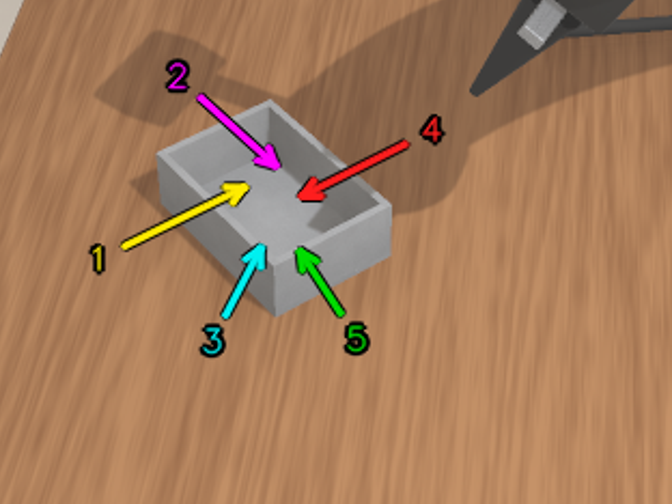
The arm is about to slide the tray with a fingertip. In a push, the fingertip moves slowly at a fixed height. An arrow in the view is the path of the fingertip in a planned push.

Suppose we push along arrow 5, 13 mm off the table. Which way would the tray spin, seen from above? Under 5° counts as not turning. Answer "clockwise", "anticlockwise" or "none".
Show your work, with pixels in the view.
The push goes from (340, 313) to (300, 251).
In the view, it goes mostly up.
The center of mass is at (273, 210).
The push's line passes through the center of mass.
Pushing up, through the center of mass, slides it with almost no turn.
Answer: none
